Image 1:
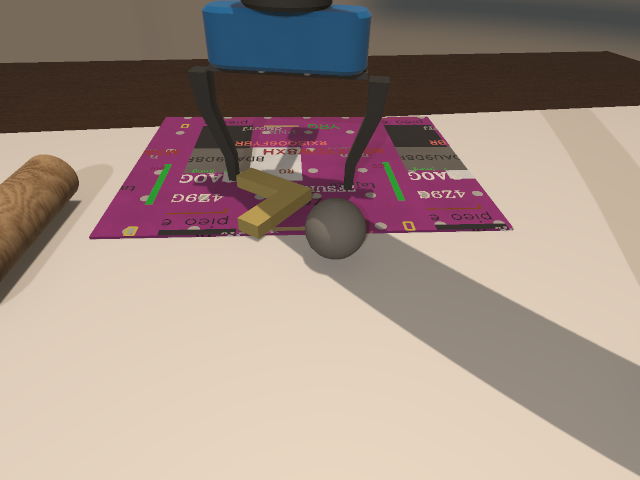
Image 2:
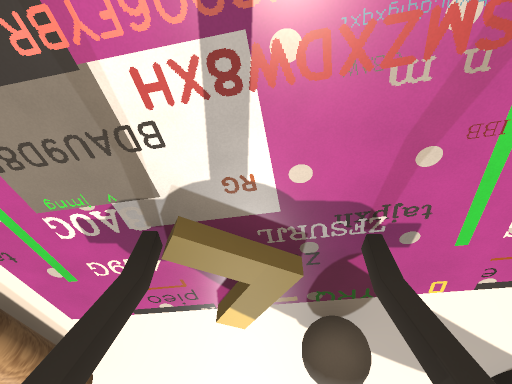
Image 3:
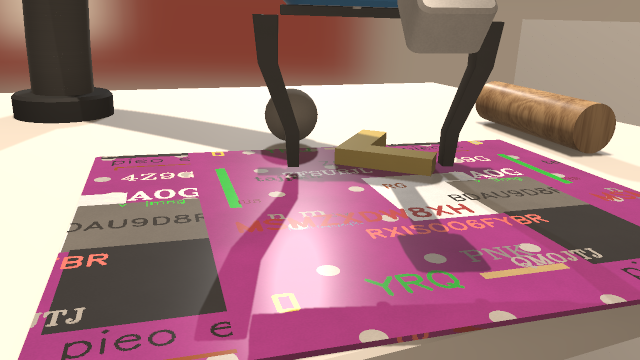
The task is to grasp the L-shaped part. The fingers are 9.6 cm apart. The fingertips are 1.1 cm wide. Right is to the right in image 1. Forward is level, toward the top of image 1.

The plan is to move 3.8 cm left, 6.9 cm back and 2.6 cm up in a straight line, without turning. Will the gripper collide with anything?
No
